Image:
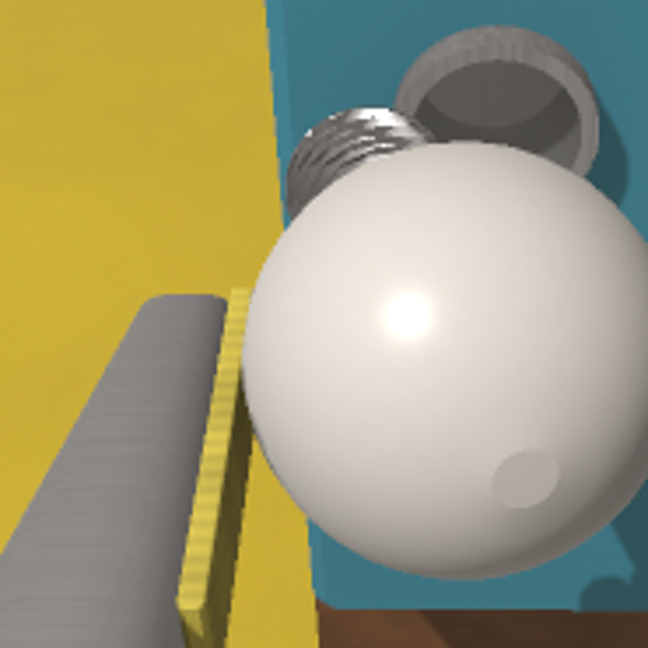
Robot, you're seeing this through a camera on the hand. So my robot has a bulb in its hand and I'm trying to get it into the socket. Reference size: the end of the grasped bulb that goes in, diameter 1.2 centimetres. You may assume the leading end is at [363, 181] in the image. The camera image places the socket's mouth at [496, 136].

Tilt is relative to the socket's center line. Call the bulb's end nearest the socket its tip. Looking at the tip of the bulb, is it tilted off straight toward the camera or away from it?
Away
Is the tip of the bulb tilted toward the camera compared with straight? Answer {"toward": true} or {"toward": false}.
{"toward": false}
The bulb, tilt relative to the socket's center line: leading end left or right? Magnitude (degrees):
14 degrees left
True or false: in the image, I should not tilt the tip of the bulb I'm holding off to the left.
True
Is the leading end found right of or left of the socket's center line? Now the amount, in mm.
9.7 mm left
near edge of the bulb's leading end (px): [358, 105]
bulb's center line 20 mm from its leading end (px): [432, 307]
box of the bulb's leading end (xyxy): [284, 104, 440, 254]
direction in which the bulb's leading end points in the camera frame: [-0.25, -0.46, 0.85]
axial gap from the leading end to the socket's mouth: 6.1 mm
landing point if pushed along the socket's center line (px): [367, 136]
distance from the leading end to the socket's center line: 9.7 mm
